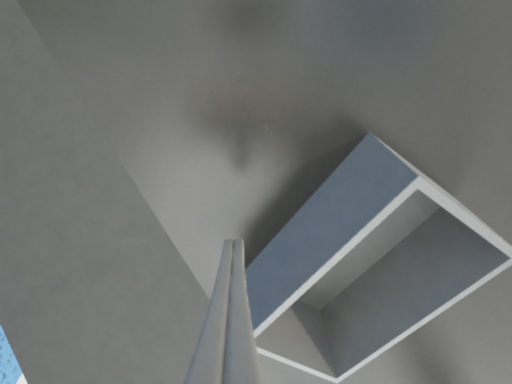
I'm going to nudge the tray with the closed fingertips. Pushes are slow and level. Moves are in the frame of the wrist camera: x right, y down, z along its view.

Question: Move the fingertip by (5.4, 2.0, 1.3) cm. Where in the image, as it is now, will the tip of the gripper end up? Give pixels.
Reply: (341, 281)

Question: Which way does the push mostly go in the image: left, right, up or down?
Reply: right

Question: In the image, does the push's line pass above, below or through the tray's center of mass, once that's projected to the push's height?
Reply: Through it

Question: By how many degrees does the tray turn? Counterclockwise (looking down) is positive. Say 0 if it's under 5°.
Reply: 0
